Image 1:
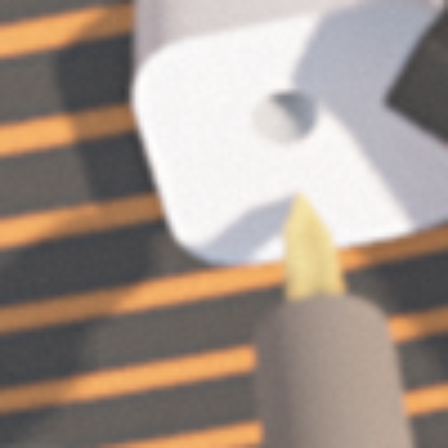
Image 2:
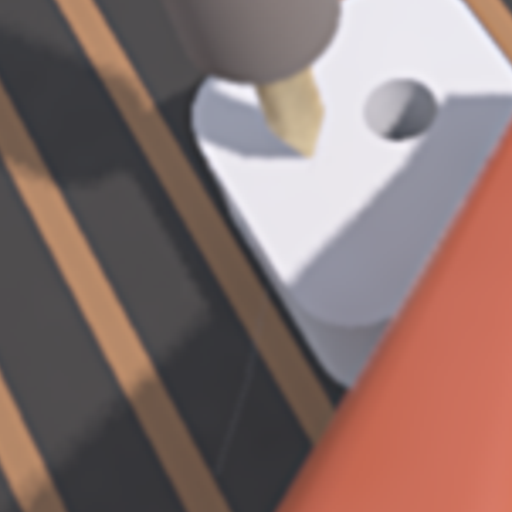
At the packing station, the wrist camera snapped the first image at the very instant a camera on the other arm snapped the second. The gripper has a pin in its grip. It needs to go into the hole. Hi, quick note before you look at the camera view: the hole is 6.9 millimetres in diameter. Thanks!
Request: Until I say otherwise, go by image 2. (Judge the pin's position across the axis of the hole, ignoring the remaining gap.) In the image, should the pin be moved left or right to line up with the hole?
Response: Right
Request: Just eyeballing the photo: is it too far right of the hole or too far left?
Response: It's too far left.
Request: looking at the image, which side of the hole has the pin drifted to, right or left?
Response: left
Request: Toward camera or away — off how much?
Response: 2 mm toward the camera.
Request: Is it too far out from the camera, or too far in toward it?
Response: Too far in toward the camera, 2 mm.
